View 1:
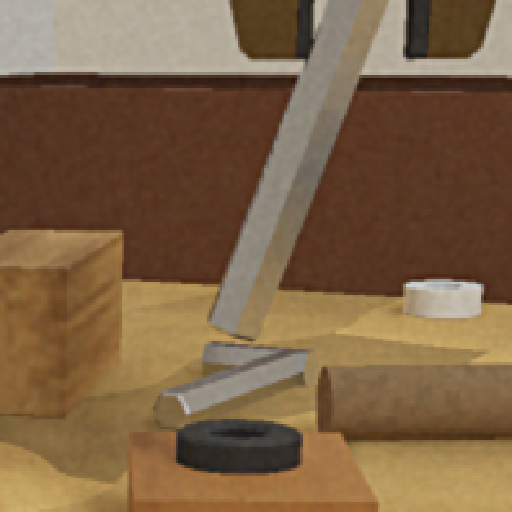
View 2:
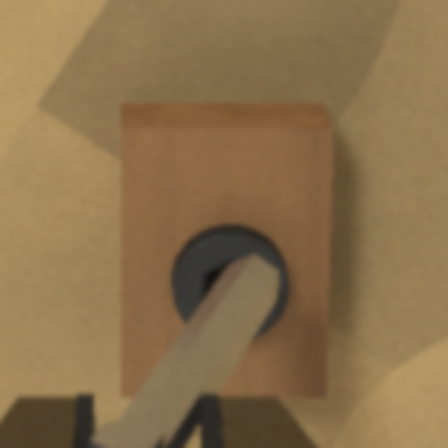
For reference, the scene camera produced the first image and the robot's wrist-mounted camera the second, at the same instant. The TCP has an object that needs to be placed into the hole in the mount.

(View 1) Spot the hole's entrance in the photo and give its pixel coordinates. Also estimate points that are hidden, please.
x=239, y=431
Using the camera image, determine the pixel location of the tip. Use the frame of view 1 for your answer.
x=231, y=332
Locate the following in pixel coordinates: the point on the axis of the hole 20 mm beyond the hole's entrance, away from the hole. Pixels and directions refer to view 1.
x=245, y=257
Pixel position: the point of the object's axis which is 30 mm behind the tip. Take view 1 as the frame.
x=332, y=67
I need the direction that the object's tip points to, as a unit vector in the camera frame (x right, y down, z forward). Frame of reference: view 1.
[-0.31, 0.90, 0.31]
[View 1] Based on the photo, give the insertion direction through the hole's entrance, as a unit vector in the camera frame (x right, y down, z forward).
[0.01, 0.96, 0.28]
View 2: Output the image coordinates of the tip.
x=254, y=279
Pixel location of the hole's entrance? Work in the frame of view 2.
x=231, y=290
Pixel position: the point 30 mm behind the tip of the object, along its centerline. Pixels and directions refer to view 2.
x=176, y=396
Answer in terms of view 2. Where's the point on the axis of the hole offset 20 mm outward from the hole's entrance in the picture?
x=242, y=365
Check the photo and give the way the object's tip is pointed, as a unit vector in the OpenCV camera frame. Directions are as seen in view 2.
[0.32, -0.18, 0.93]
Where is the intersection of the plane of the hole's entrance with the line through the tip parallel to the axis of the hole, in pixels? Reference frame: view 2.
x=246, y=237
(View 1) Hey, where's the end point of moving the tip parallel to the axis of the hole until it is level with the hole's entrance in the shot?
x=227, y=443
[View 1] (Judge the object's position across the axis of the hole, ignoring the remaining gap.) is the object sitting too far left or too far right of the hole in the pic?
too far left
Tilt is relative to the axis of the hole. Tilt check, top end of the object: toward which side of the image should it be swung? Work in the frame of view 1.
Left
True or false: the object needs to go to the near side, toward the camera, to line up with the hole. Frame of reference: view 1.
False
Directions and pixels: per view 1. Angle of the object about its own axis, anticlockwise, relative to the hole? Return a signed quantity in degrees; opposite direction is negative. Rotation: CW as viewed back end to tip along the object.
0
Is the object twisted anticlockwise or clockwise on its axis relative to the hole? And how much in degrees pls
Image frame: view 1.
0°
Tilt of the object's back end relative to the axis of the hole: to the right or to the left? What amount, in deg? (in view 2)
Left, 19°
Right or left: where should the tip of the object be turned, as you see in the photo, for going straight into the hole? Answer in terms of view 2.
left
